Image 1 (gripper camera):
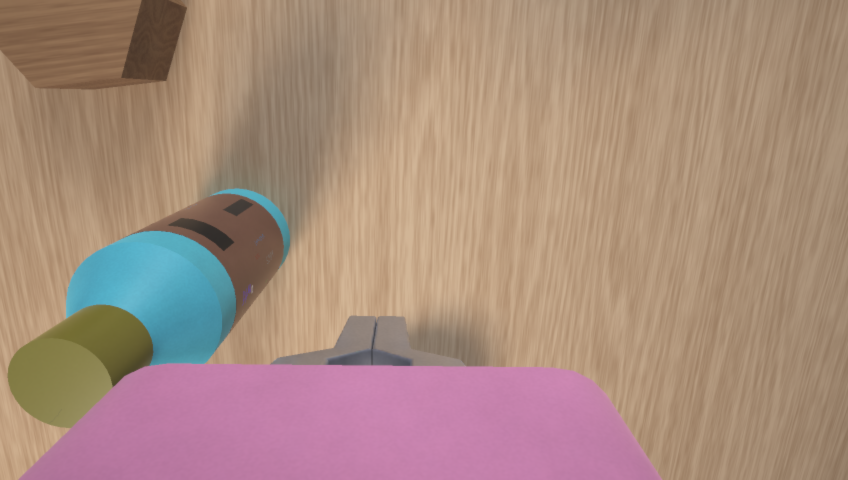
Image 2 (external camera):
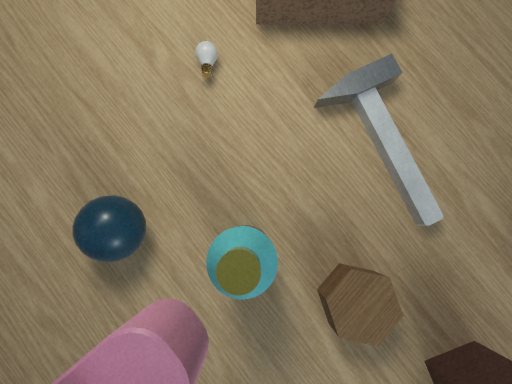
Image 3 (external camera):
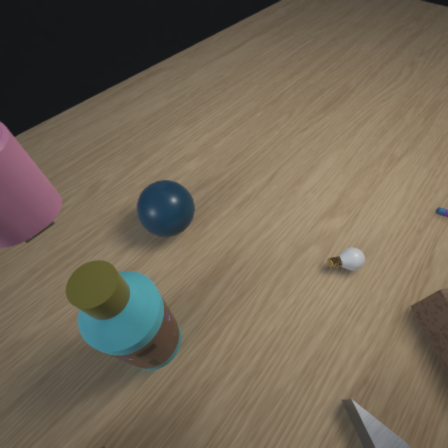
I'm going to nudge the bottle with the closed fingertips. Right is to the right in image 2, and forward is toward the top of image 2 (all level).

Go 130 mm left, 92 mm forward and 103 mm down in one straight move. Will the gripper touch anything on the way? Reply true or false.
true
